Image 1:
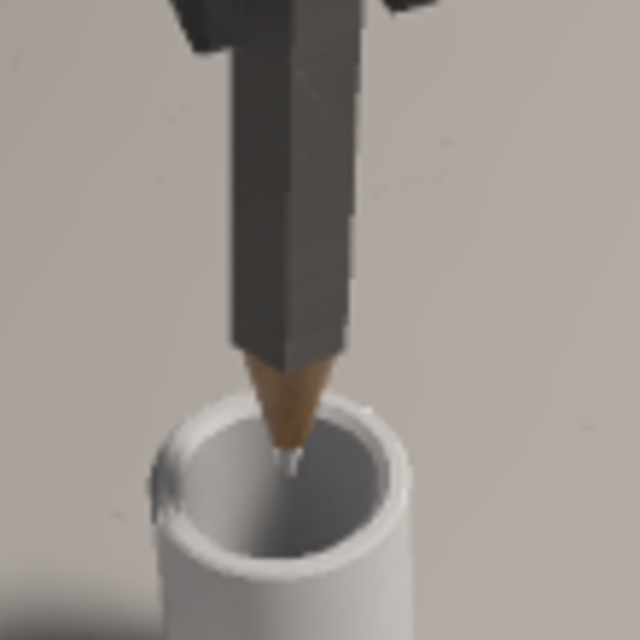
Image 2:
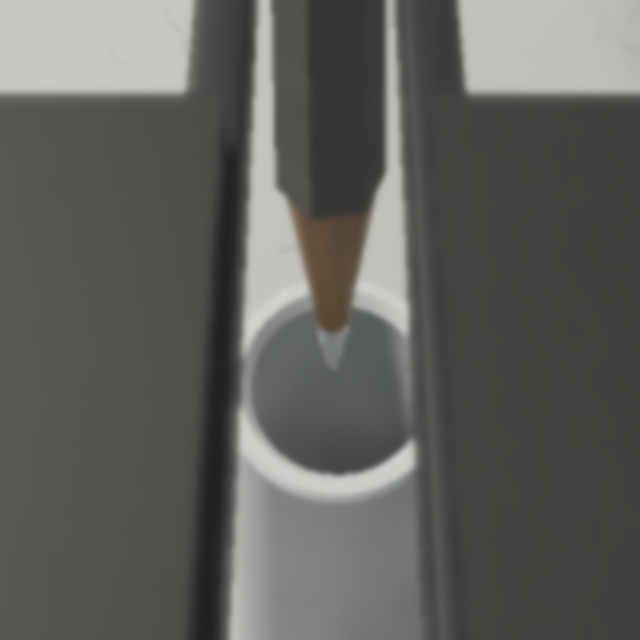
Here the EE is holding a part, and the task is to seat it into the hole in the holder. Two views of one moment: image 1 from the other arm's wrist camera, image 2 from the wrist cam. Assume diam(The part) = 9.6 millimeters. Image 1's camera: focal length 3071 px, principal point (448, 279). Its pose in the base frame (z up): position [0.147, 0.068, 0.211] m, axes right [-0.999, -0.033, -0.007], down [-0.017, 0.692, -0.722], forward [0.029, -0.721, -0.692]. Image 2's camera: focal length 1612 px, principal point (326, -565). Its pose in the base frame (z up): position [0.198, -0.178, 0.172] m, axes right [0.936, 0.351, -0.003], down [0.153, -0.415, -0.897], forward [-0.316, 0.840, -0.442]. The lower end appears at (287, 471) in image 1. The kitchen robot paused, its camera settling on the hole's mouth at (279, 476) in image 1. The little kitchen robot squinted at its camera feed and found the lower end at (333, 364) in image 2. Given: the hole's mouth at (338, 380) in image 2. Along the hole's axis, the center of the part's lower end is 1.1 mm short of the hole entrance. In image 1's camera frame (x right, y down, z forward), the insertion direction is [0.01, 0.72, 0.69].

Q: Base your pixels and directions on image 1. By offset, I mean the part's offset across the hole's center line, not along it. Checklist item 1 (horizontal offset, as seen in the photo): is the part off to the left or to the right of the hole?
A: Right
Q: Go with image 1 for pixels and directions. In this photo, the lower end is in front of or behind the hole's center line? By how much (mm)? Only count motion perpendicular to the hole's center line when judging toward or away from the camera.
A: in front, 1 mm
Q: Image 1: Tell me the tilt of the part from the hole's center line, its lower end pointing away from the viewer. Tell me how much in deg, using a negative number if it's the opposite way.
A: 9
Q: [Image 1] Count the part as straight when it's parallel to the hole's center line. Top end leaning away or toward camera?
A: toward
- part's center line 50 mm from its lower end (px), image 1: (296, 42)
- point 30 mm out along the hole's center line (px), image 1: (260, 191)
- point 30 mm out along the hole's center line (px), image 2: (338, 140)
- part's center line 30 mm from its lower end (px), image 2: (329, 77)
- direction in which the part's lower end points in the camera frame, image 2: [0.01, 0.96, 0.29]
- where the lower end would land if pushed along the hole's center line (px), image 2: (333, 373)
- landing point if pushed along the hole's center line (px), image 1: (287, 481)
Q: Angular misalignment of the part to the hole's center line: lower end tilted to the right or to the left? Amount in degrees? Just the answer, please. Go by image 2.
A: 0°
